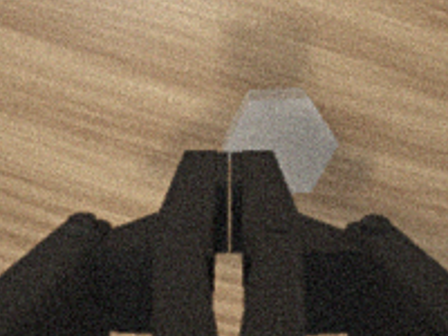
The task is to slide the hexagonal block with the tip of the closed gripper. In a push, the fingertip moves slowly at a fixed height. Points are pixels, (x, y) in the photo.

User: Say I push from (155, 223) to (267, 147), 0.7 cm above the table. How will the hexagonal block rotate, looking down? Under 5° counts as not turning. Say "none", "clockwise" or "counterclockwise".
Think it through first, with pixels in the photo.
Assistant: In the photo, it goes mostly right.
The center of mass is at (279, 140).
The push's line passes through the center of mass.
Pushing right, through the center of mass, slides it with almost no turn.
Answer: none
